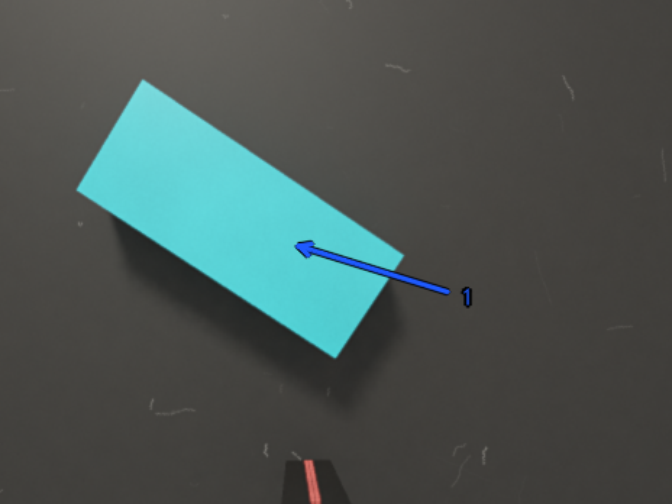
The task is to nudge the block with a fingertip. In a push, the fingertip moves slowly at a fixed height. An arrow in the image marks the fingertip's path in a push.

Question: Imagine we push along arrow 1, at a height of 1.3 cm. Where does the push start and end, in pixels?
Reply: From (447, 291) to (298, 246)

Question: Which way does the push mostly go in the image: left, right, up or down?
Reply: left

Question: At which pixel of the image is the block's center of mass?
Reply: (244, 228)

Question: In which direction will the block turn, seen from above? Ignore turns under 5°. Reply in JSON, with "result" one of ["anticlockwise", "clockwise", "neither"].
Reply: {"result": "neither"}
